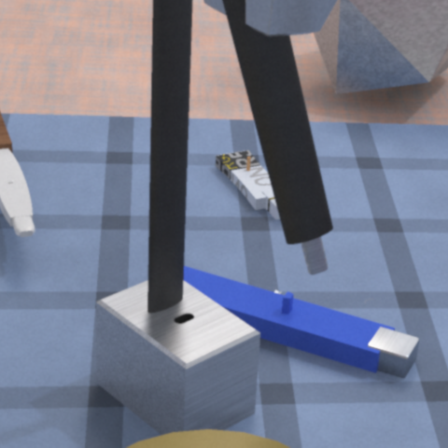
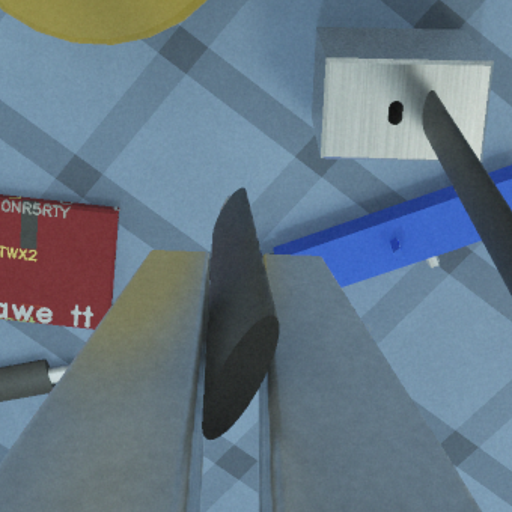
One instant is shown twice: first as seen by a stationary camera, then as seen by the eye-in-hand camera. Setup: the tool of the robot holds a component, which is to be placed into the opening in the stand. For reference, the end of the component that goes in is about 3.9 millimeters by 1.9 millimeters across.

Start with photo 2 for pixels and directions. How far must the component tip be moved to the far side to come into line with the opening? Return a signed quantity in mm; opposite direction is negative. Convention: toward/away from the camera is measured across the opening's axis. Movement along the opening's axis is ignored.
-0.1
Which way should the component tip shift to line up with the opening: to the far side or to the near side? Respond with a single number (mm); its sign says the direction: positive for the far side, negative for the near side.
-0.1
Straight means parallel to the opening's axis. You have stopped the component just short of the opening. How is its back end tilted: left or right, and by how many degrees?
Right, 5°
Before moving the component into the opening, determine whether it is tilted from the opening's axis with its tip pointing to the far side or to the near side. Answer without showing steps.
Far side
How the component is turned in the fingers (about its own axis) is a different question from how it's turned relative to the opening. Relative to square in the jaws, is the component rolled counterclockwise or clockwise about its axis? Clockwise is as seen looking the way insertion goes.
Clockwise
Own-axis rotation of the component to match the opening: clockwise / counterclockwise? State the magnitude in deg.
28 degrees counterclockwise
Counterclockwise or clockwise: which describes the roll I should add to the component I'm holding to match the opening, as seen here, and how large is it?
Counterclockwise, 28°.
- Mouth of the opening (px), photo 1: [184, 318]
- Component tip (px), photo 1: [318, 269]
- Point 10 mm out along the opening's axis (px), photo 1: [185, 276]
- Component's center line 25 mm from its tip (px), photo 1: [293, 167]
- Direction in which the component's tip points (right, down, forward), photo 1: [0.13, 0.74, 0.67]
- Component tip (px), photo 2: [228, 206]
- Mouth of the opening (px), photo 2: [395, 113]
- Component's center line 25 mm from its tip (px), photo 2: [230, 233]
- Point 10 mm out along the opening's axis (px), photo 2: [406, 134]
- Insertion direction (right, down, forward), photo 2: [0.05, -0.30, 0.95]
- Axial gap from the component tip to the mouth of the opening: 23.7 mm
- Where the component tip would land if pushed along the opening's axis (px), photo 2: [230, 146]
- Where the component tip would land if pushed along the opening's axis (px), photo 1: [308, 373]
